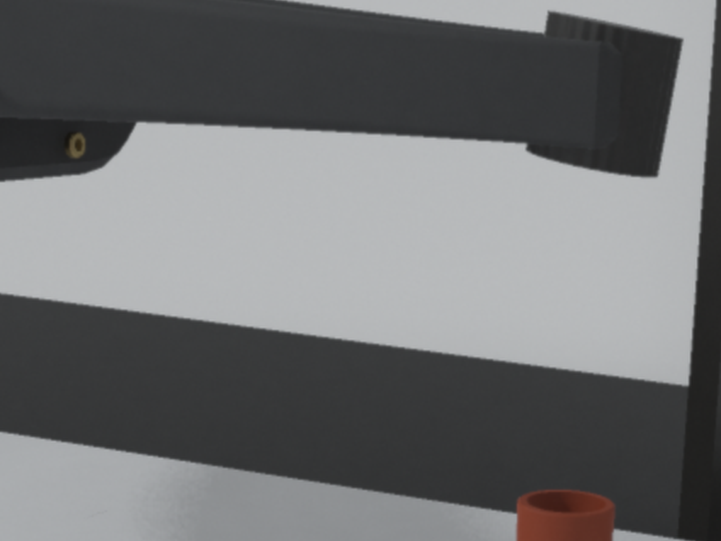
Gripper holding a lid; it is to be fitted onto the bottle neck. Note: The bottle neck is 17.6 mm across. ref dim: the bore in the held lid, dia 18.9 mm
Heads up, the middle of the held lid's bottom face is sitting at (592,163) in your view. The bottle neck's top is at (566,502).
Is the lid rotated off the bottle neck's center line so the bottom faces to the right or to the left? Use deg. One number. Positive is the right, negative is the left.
-7

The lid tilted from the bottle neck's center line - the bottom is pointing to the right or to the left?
Left

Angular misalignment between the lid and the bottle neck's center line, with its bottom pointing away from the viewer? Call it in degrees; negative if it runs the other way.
1

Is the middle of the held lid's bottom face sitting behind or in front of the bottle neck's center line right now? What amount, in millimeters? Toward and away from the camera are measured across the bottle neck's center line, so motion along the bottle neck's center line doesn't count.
Behind, 0.8 mm

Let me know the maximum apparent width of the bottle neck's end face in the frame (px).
97 px

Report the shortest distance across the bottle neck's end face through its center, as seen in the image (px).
26 px

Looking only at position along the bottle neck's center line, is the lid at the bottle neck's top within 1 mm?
No

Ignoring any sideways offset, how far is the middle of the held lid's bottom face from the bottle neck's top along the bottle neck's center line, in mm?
59.9 mm

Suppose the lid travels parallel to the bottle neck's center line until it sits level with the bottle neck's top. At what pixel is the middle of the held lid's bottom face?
(574,501)
